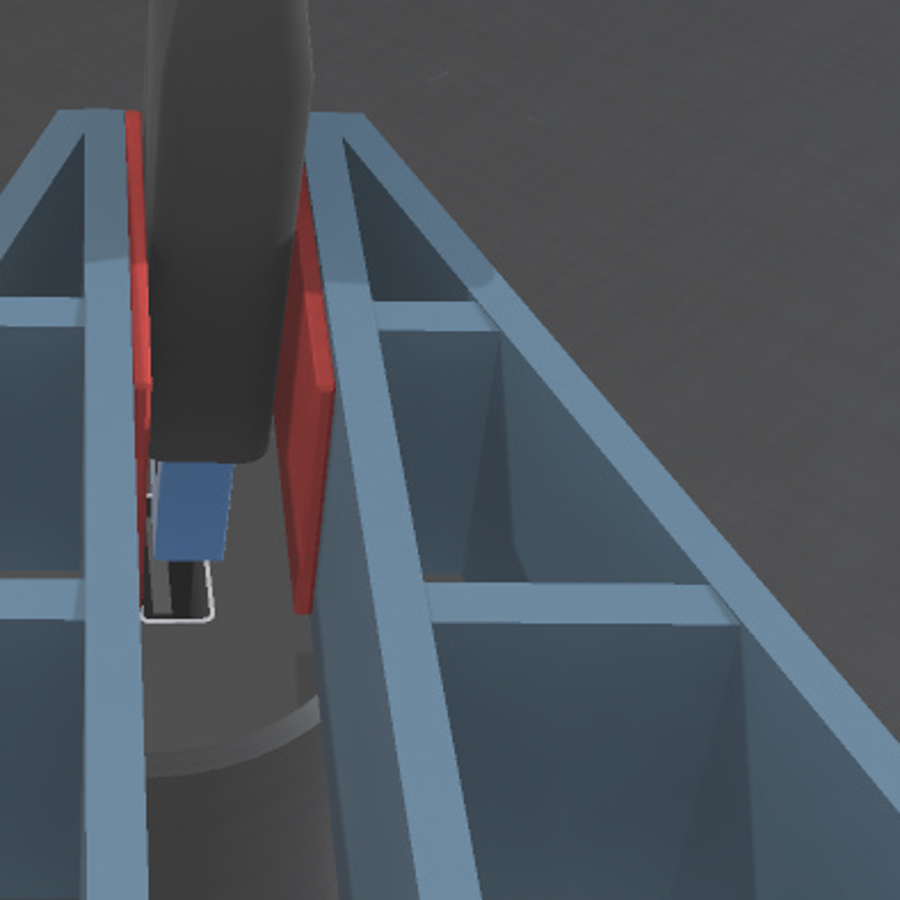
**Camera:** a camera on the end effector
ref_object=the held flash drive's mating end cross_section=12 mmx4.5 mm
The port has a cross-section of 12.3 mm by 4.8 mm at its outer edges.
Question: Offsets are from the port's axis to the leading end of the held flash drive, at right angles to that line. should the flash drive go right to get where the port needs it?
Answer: no
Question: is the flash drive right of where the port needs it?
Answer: yes
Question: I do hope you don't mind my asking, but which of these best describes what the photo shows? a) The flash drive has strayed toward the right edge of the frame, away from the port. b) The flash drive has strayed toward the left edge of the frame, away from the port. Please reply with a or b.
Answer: a
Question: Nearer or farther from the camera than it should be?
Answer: nearer
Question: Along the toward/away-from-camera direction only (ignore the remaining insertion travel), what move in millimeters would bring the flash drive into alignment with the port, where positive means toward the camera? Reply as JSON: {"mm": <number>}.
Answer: {"mm": -10.0}
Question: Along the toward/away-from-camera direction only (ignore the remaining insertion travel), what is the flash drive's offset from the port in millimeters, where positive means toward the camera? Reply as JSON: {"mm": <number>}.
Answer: {"mm": 10.0}
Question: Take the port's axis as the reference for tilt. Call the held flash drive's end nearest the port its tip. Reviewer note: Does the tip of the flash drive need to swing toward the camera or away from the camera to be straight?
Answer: The tip needs to swing 4° toward the camera.
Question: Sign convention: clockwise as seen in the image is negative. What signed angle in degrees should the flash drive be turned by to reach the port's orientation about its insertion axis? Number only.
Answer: 2
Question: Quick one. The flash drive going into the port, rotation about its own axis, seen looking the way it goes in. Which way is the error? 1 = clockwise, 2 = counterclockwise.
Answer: 1
